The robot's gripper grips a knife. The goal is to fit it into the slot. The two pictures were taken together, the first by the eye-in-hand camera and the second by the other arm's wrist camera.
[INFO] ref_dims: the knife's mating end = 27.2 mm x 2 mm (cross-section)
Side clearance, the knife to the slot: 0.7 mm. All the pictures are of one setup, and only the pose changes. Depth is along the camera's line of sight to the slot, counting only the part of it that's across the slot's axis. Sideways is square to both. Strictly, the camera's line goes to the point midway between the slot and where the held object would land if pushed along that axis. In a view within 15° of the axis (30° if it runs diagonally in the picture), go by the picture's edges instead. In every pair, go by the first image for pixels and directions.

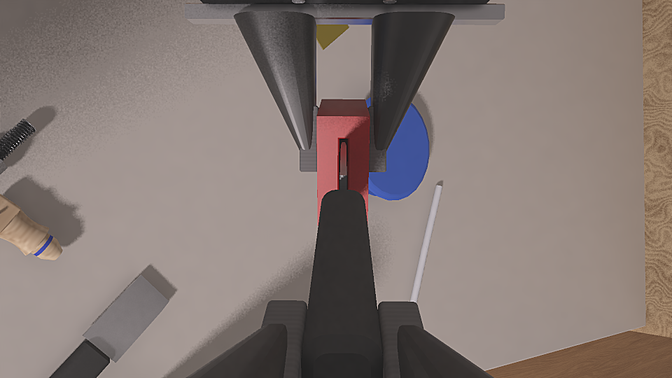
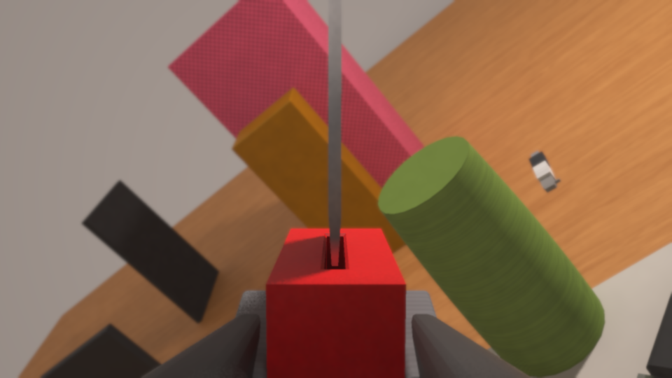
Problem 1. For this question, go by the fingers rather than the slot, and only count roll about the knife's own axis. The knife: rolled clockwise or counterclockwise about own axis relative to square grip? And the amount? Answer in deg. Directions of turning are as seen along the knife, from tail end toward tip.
0.0 degrees
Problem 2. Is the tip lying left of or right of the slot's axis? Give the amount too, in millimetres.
0.0 mm
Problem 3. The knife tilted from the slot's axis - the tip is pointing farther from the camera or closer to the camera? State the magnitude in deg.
0.0 degrees
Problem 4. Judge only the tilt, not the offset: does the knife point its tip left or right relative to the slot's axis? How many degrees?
0.0 degrees
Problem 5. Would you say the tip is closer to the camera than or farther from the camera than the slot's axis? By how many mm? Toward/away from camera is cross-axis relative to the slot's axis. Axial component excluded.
0.0 mm
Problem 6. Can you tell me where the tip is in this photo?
[343, 176]

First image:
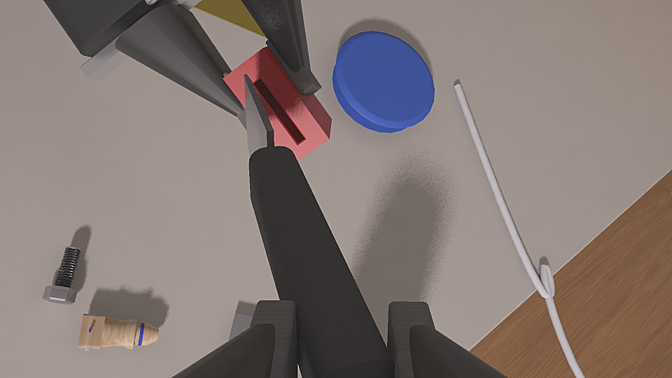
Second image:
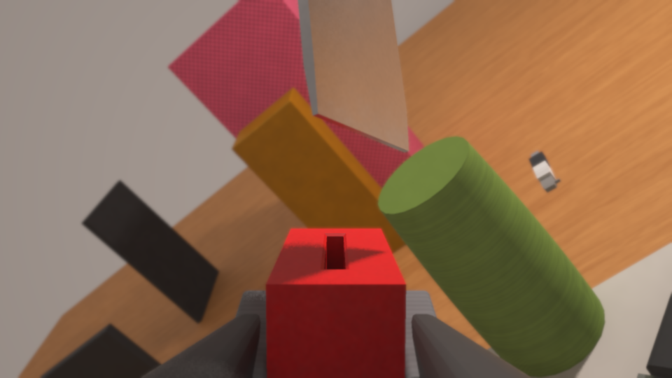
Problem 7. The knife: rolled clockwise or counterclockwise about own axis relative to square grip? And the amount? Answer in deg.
2.1 degrees clockwise
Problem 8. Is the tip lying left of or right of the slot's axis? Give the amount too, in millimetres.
8.9 mm left
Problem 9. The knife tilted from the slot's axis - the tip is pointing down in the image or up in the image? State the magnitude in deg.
13.5 degrees up
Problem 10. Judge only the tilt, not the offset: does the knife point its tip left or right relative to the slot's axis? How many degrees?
16.7 degrees left
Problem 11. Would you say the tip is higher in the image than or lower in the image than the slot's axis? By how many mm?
3.7 mm higher
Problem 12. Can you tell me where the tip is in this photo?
[247, 110]

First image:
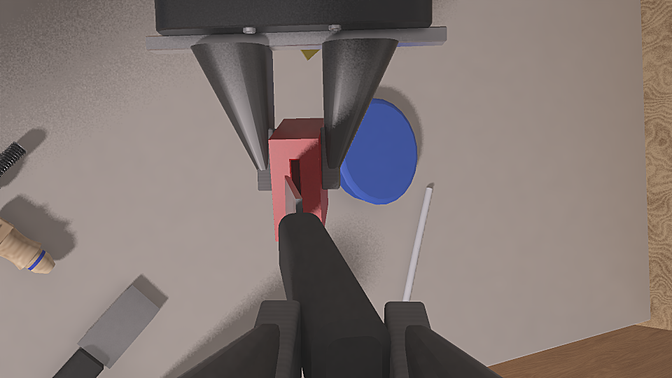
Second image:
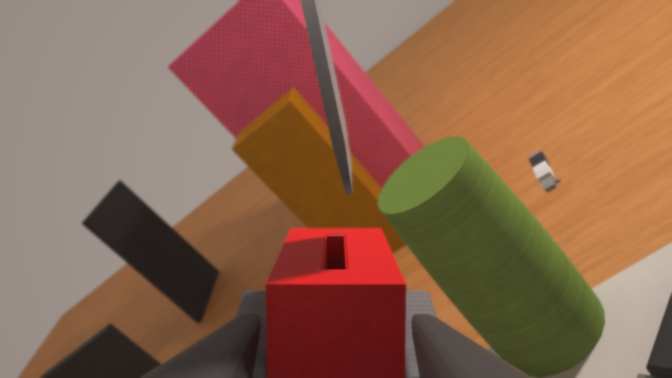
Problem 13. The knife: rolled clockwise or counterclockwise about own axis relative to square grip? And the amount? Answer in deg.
0.6 degrees counterclockwise
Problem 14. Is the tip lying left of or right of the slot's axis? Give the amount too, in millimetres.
1.7 mm left
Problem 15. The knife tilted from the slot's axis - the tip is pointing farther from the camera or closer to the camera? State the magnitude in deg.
10.8 degrees farther
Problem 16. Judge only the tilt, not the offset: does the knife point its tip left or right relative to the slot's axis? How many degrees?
8.7 degrees left
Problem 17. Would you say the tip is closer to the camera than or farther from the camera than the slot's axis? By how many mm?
2.6 mm farther
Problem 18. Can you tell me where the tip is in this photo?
[286, 209]

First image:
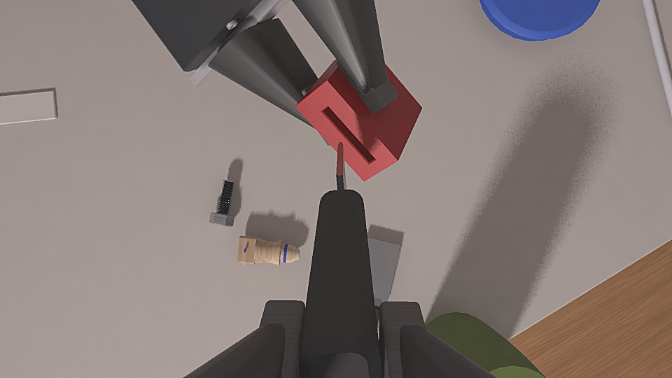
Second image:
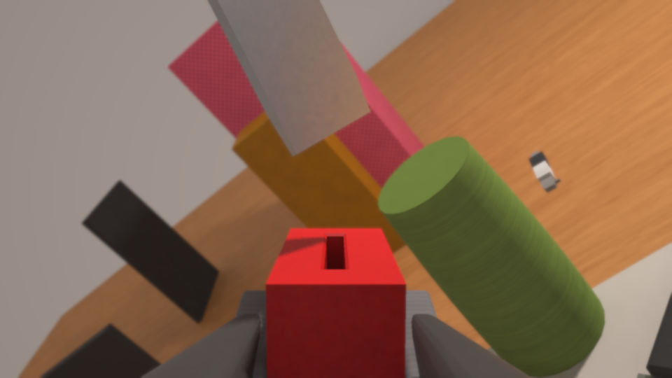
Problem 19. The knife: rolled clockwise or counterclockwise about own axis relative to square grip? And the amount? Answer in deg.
4.7 degrees counterclockwise
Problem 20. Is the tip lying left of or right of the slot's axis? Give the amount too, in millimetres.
6.3 mm right
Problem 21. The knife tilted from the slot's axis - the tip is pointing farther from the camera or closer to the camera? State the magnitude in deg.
26.0 degrees farther
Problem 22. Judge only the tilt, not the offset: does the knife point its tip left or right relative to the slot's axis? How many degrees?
7.0 degrees left
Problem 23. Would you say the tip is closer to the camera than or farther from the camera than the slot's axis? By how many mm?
2.4 mm farther
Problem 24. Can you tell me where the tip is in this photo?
[343, 176]
